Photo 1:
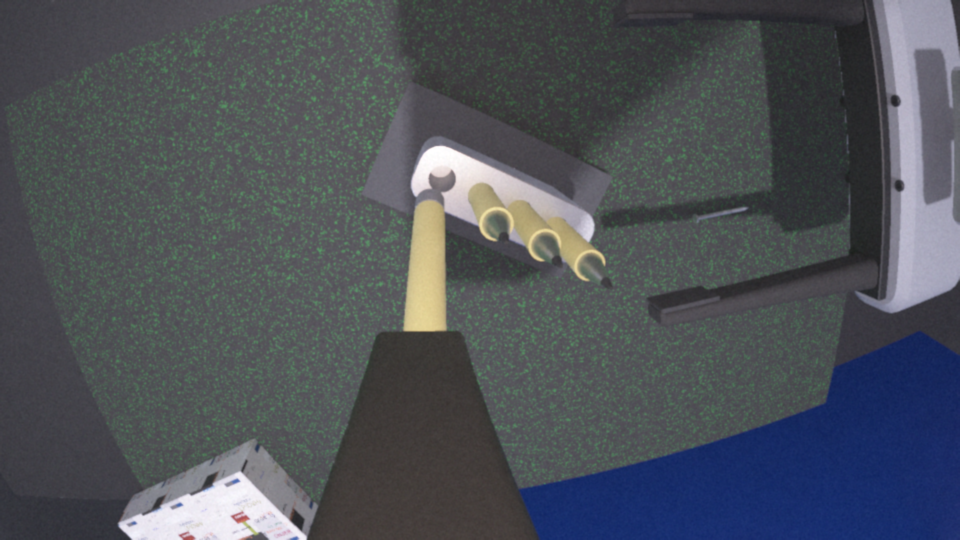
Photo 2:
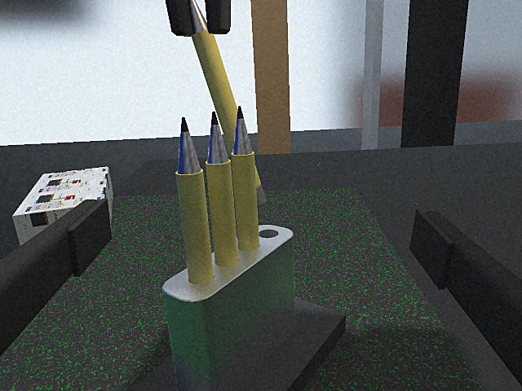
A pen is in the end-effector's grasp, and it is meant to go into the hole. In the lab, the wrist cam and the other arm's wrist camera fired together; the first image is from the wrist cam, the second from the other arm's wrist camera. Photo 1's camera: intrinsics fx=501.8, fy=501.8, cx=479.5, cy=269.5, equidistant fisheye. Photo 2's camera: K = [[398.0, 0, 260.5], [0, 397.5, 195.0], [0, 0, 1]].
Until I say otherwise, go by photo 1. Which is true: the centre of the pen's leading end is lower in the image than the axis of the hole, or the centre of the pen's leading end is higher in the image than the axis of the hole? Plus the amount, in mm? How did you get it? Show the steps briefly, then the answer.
Leading end at (430, 200), hole at (442, 179)
Gap along the axis ≈ 13.0 mm
Pushed straight in, it lands at (430, 193)
Its miss has a component of 14.3 px down in the image
Scale that way ≈ 2.67 px/mm
Offset = 14.3 / 2.67 = 5.4 mm
Final answer: Lower, 5.4 mm
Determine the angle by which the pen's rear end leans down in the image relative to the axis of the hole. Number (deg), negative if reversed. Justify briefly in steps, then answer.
Leading end at (430, 200)
50 mm back along its center line: (426, 284)
If it were straight, that would be at (430, 238)
The difference has a component of 47.7 px down in the image
At about 3.75 px/mm, that's 47.7 / 3.75 = 12.7 mm
Its rear end leans asin(12.7 / 50) = 15° that way, so its leading end points up in the image
Final answer: 15
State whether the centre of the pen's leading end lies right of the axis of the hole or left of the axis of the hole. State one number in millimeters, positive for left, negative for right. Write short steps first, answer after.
Leading end at (430, 200), hole at (442, 179)
Gap along the axis ≈ 13.0 mm
Pushed straight in, it lands at (430, 193)
Its miss has a component of 12.2 px left
Scale that way ≈ 2.71 px/mm
Offset = 12.2 / 2.71 = 4.5 mm
Final answer: 4.5
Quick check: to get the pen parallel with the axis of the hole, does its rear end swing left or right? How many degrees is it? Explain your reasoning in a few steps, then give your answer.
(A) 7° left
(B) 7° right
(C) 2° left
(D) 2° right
Leading end at (430, 200)
50 mm back along its center line: (426, 284)
If it were straight, that would be at (430, 238)
The difference has a component of 5.6 px left
At about 3.94 px/mm, that's 5.6 / 3.94 = 1.4 mm
Its rear end leans asin(1.4 / 50) = 2° that way, so its leading end points right
Final answer: D
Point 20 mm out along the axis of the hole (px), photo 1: (443, 188)
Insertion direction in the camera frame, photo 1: [-0.10, -0.32, 0.94]
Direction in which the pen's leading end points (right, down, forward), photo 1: [-0.07, -0.56, 0.83]
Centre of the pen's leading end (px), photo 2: (257, 205)
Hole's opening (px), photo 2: (268, 233)
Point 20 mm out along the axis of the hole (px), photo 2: (266, 195)
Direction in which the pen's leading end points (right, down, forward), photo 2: [0.29, 0.92, 0.24]
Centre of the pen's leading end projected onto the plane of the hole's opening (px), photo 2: (258, 229)
